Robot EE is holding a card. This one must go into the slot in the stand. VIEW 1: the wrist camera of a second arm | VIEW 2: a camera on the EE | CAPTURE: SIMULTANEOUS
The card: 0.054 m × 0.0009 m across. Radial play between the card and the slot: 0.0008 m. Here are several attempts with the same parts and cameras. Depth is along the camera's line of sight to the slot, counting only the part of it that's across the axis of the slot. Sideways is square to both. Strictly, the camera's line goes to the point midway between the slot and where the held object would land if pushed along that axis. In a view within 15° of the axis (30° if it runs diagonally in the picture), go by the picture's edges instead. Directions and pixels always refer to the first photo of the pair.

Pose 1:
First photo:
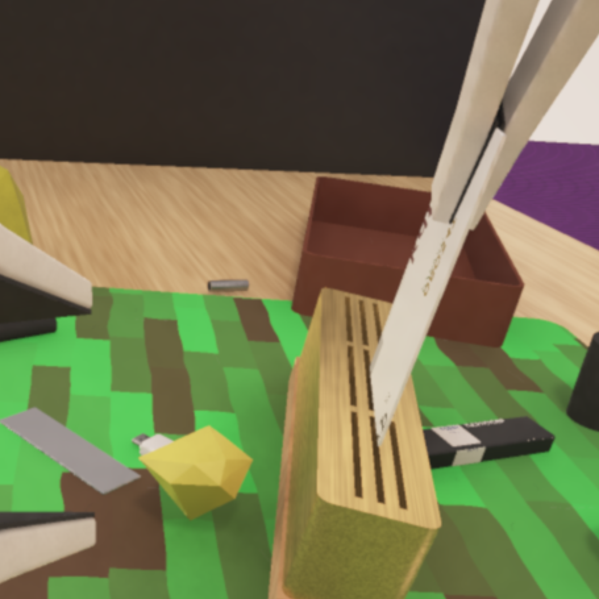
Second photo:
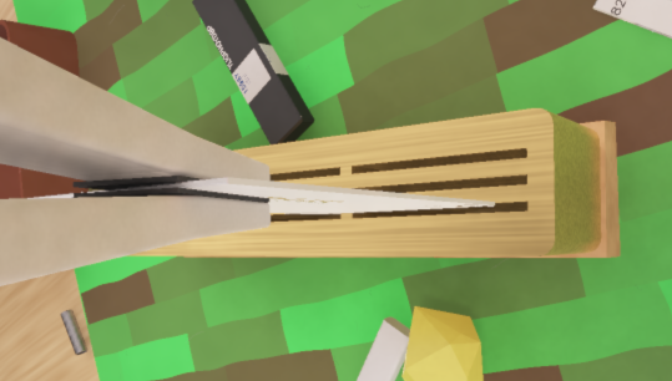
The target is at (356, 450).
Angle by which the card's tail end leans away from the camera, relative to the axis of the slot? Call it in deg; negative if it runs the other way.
0
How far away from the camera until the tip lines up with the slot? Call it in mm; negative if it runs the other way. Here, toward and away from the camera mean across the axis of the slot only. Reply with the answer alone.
0.0
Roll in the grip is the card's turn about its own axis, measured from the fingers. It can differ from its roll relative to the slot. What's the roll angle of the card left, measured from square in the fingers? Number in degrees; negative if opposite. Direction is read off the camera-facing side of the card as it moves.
0
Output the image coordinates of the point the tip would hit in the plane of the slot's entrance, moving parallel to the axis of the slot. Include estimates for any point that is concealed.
(356, 450)

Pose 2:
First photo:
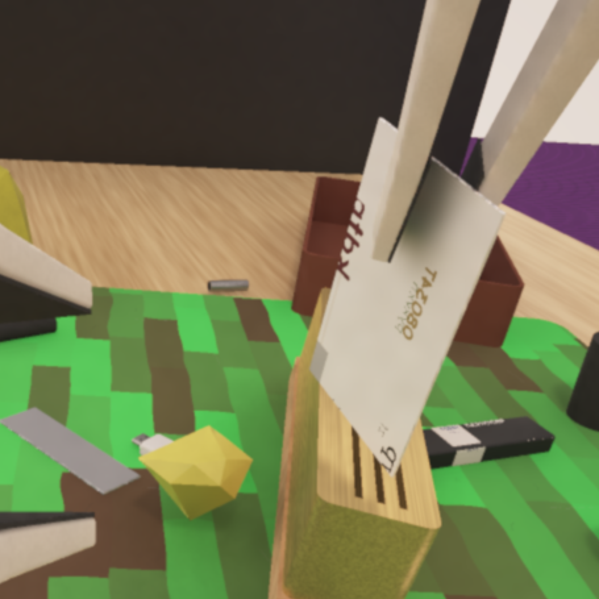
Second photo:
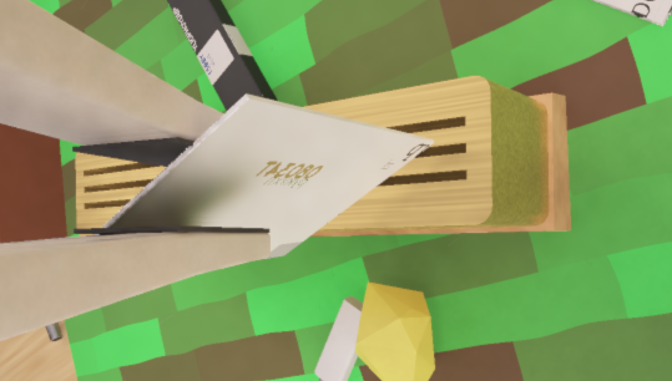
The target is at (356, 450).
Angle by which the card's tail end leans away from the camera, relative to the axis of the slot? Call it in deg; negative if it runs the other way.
-12
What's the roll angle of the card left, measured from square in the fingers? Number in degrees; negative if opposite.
-32
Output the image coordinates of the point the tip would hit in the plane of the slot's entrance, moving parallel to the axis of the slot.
(339, 445)
